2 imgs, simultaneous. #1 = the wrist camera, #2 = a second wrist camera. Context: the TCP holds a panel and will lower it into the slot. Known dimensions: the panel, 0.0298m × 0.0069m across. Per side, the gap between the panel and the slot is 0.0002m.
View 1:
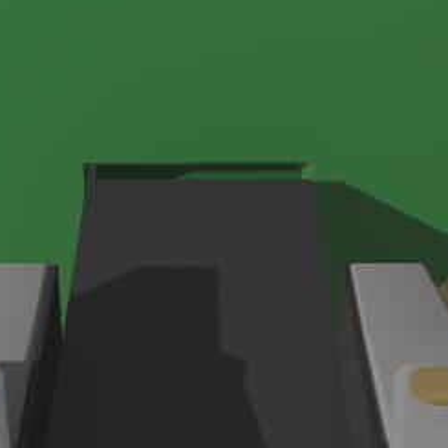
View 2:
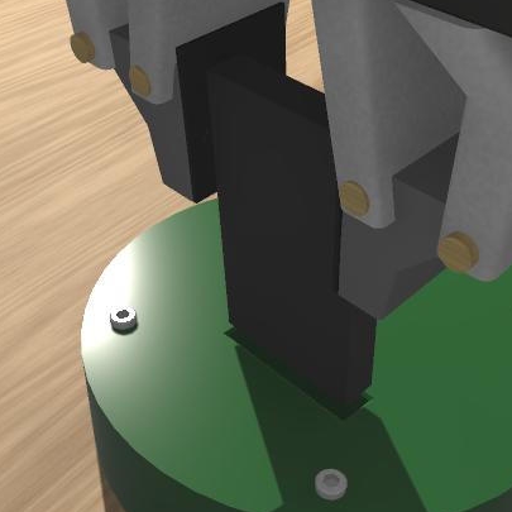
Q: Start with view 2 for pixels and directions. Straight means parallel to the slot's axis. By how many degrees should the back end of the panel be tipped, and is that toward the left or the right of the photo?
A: 4°, toward the right.
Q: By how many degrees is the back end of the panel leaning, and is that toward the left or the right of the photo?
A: 4°, toward the left.
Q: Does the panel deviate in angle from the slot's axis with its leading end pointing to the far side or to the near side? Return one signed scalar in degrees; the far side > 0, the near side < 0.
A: 4
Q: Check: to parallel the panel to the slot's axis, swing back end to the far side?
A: yes
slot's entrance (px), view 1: [198, 189]
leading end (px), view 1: [199, 199]
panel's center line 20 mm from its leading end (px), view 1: [199, 296]
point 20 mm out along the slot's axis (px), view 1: [199, 271]
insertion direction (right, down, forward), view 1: [0.00, -0.35, 0.94]
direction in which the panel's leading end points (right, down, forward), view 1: [0.00, -0.43, 0.90]
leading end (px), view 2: [297, 353]
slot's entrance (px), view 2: [296, 364]
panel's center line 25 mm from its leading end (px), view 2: [296, 250]
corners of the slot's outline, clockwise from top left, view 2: [227, 333], [254, 316], [369, 398], [343, 419]
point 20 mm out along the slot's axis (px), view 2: [302, 281]
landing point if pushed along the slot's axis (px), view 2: [296, 364]
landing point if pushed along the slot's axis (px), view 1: [199, 189]
